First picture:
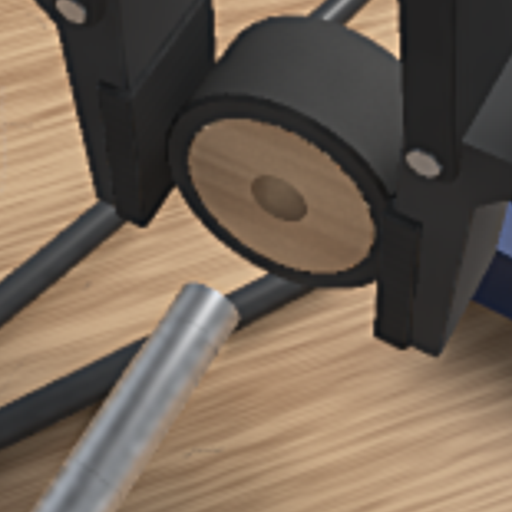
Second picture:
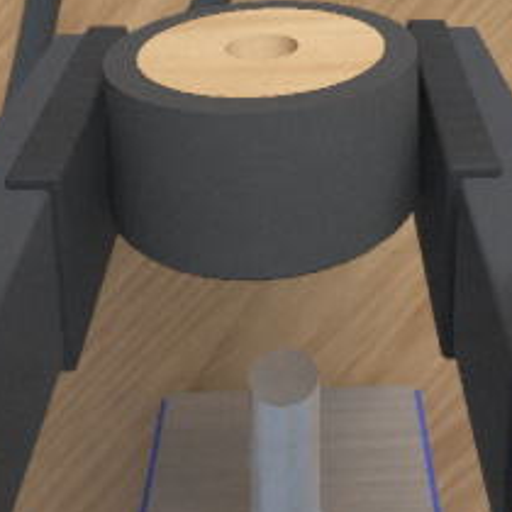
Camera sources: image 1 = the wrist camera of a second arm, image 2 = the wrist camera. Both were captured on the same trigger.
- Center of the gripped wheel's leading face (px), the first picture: [278, 198]
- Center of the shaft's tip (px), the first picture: [210, 304]
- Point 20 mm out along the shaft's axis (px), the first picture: [277, 201]
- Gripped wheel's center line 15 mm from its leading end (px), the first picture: [322, 133]
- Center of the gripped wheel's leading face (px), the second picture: [267, 188]
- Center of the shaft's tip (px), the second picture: [283, 376]
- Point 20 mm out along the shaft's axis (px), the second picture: [281, 241]
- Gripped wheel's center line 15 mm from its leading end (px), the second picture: [263, 79]
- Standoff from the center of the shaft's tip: 23.9 mm
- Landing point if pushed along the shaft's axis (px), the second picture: [270, 344]
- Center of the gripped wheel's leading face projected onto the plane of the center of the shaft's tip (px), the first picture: [199, 318]
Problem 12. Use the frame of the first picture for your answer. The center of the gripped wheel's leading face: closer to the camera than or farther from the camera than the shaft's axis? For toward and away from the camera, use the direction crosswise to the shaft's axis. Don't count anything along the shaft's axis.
Farther
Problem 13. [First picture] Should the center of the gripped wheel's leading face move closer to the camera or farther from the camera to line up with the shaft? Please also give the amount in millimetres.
Closer, 5.7 mm
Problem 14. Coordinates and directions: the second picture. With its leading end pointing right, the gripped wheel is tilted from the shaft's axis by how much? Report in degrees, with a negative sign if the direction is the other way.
+1
